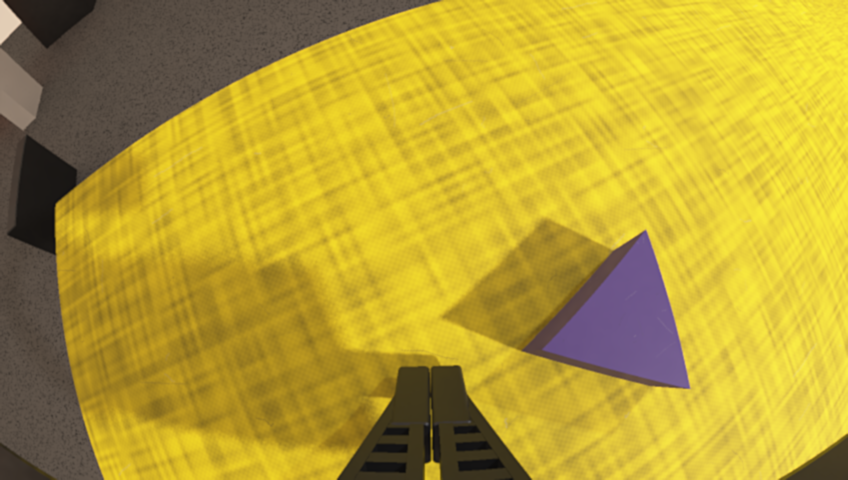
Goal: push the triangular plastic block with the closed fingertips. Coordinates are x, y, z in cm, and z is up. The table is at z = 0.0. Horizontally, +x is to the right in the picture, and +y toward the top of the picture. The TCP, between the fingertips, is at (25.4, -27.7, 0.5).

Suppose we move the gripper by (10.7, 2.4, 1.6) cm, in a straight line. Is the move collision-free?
No

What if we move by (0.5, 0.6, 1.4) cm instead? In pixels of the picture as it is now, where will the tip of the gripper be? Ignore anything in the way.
(446, 369)

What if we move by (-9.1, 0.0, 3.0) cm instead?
(152, 365)
